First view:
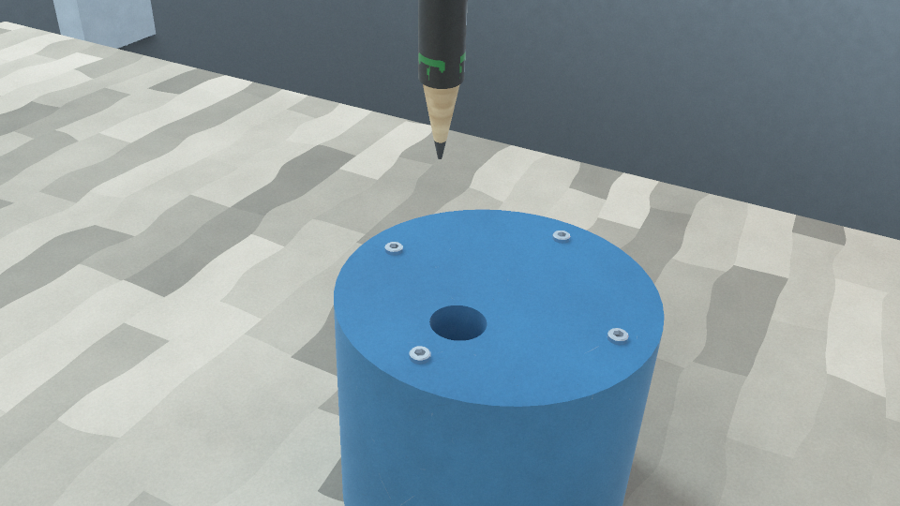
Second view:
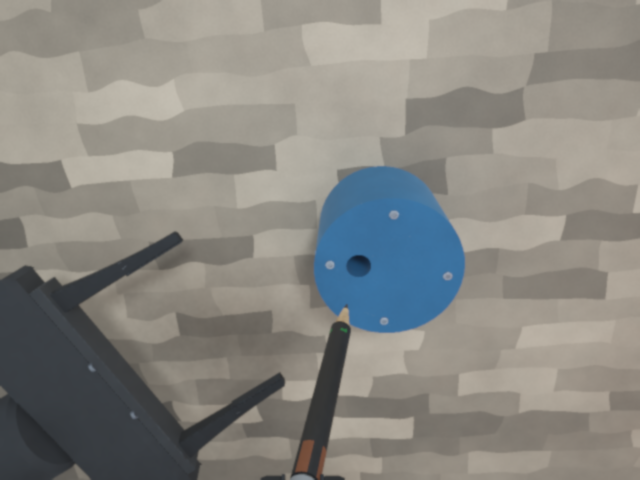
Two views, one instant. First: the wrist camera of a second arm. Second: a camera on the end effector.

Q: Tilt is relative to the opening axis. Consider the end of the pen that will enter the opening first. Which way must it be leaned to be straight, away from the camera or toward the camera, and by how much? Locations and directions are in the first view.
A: Toward the camera, 8.9°
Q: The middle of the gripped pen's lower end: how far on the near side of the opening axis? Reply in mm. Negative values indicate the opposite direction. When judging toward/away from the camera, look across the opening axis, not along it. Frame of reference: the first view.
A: 4
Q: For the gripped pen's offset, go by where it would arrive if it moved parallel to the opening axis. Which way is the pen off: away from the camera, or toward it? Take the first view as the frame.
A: toward
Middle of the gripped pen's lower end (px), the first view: (439, 158)
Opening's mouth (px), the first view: (458, 322)
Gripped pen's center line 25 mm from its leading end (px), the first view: (442, 28)
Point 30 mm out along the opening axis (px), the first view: (465, 197)
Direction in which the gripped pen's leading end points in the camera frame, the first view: [-0.02, 0.74, 0.67]
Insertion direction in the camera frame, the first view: [-0.04, 0.84, 0.55]
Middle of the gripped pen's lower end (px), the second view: (346, 304)
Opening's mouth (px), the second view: (358, 266)
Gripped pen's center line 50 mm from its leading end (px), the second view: (324, 397)
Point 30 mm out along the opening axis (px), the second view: (361, 297)
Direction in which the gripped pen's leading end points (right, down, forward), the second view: [0.18, -0.44, 0.88]
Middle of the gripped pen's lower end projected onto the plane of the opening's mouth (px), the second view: (346, 261)
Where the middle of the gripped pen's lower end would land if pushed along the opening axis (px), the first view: (433, 333)
